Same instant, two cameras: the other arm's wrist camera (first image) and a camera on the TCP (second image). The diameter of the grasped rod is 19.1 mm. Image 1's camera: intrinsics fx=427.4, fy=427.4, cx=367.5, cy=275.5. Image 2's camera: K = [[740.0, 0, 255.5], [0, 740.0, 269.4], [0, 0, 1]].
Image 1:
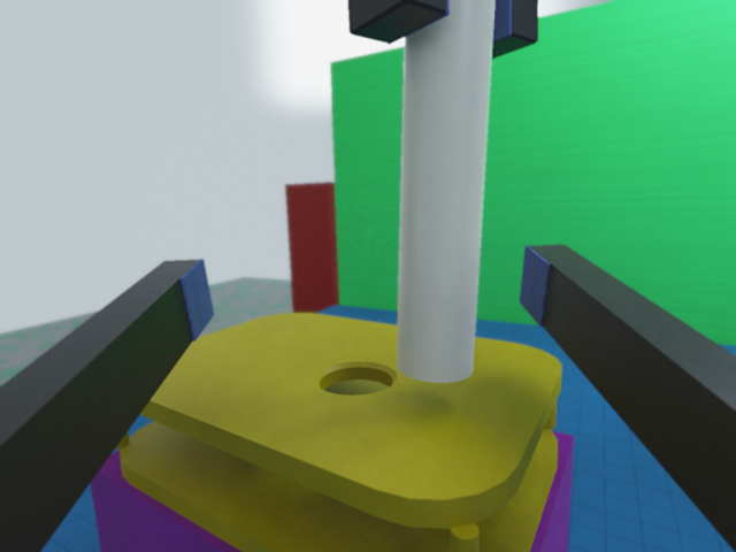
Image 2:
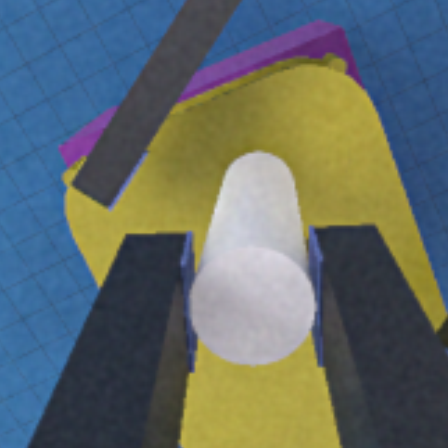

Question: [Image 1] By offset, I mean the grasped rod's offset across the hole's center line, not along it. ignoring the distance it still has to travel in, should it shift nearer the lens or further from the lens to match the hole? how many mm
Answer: further from the lens, 16 mm
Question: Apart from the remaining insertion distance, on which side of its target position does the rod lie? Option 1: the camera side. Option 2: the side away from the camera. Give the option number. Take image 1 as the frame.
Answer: 1
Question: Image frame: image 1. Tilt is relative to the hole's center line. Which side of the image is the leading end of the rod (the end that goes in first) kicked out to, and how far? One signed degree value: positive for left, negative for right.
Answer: 2°
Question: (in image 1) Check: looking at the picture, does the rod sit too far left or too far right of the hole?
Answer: Too far right
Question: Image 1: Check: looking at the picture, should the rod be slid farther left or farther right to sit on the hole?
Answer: Farther left
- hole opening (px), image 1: [356, 376]
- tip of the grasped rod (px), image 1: [434, 366]
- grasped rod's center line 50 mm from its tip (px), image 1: [442, 162]
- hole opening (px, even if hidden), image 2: [282, 266]
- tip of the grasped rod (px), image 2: [258, 187]
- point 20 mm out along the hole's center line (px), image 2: [286, 291]
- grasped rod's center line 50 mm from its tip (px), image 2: [256, 237]
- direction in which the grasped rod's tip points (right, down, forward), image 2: [0.01, -0.31, 0.95]
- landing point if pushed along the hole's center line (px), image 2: [258, 179]
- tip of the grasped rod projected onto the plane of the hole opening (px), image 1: [434, 401]
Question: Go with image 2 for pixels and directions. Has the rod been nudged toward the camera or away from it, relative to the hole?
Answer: Toward it
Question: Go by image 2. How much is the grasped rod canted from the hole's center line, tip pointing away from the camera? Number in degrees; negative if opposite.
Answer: 2
